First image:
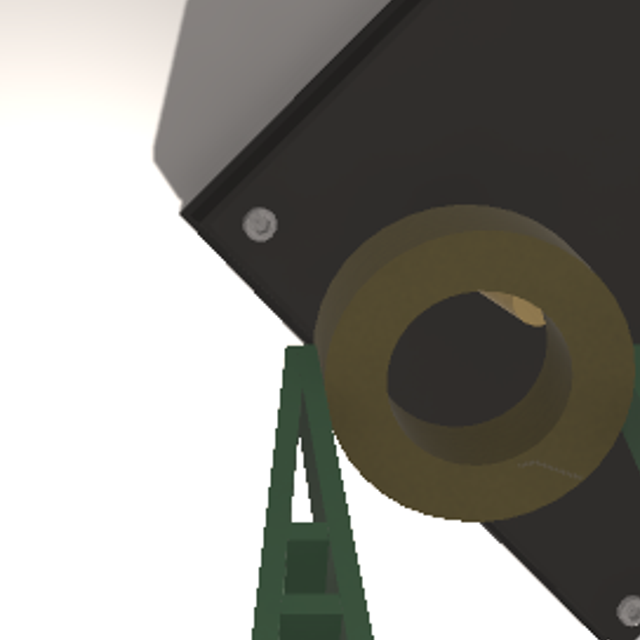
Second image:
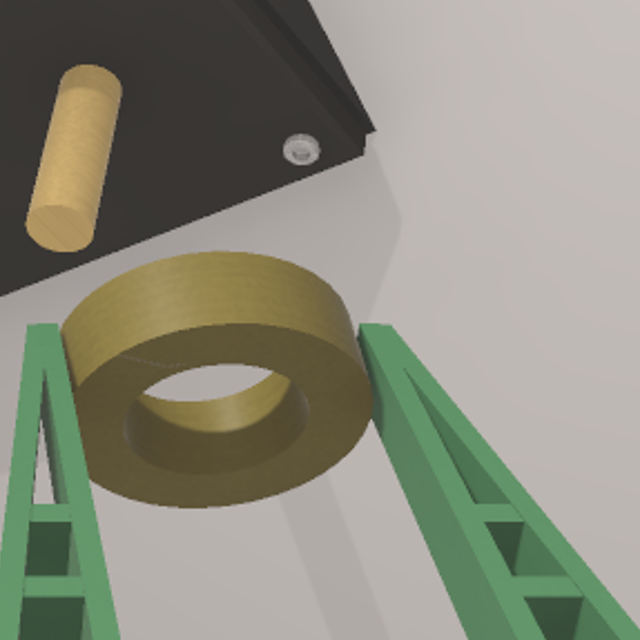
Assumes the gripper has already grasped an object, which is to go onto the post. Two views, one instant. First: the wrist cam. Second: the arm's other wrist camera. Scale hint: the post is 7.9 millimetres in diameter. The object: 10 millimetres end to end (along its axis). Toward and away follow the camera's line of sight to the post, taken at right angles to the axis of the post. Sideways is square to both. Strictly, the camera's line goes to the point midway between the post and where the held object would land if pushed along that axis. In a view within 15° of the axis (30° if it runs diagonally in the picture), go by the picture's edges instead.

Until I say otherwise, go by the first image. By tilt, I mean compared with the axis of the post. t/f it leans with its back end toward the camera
true
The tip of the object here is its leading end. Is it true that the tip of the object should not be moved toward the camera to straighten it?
No
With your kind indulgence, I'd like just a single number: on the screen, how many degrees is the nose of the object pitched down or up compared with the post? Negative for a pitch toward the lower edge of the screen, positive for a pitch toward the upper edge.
+9°
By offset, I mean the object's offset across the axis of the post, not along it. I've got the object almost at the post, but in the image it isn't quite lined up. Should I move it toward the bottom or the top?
top
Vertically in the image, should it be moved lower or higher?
Higher
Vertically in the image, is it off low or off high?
Low
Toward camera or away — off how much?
14.3 mm toward the camera.
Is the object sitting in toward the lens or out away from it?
in
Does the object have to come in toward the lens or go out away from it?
out
